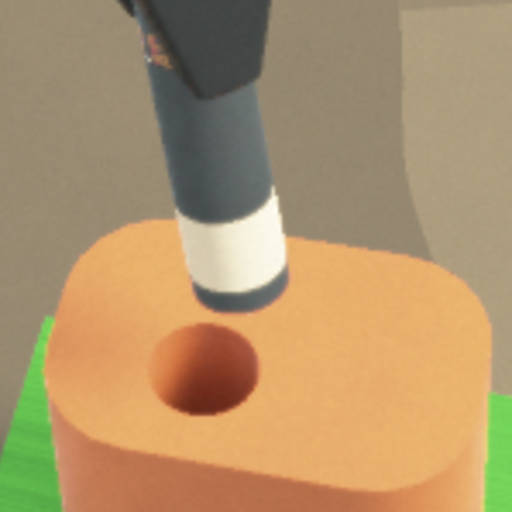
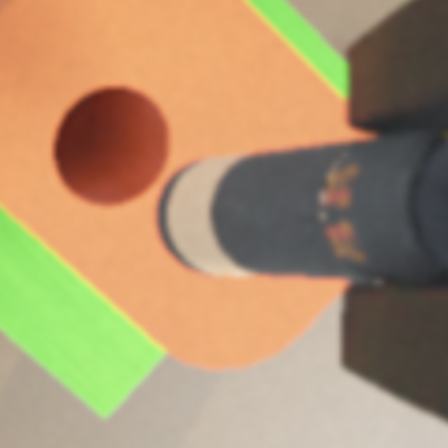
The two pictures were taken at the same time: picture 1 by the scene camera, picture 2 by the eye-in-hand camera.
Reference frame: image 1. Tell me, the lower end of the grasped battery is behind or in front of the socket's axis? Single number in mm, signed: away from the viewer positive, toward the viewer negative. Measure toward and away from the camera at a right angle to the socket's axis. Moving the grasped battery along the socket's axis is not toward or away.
-1.2

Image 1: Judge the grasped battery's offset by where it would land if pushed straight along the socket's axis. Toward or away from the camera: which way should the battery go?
Away from the camera
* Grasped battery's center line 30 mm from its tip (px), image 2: (373, 209)
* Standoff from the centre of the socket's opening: 17.0 mm
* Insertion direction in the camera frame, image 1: [0.09, 0.67, 0.73]
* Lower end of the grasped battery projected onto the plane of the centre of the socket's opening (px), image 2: (144, 176)

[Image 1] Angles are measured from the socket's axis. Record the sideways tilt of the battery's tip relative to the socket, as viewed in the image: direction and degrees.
Right, 5.8°

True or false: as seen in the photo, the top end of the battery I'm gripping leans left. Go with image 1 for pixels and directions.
True
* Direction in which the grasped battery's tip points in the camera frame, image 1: [0.19, 0.82, 0.54]
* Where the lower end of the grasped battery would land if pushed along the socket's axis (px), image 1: (246, 375)
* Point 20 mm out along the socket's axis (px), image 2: (184, 191)
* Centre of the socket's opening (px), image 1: (203, 369)
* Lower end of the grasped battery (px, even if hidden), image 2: (208, 216)

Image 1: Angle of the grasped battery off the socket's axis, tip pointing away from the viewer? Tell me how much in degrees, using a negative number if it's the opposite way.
-13.7

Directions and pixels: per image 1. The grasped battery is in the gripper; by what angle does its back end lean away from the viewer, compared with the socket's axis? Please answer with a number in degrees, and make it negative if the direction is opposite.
13.7
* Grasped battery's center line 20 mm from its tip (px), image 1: (213, 137)
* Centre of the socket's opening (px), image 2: (111, 146)
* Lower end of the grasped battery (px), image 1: (241, 284)

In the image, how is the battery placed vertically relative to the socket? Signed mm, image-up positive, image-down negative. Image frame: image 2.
-3.2 mm

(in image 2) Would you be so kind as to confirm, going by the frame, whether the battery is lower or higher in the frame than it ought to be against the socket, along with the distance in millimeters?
Lower, 3.2 mm
